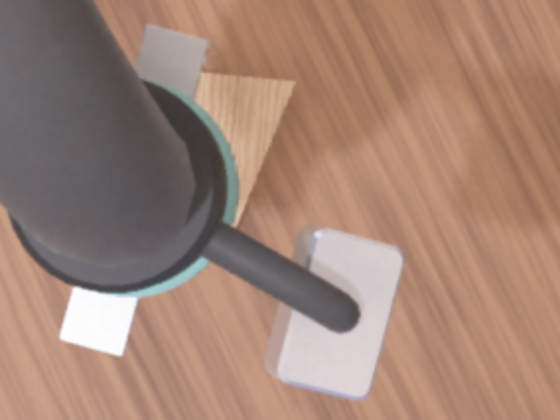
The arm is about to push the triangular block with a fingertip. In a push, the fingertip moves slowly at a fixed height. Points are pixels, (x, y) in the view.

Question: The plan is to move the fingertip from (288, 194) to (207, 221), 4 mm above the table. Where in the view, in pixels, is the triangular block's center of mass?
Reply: (236, 136)

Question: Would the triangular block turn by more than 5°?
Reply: Yes.
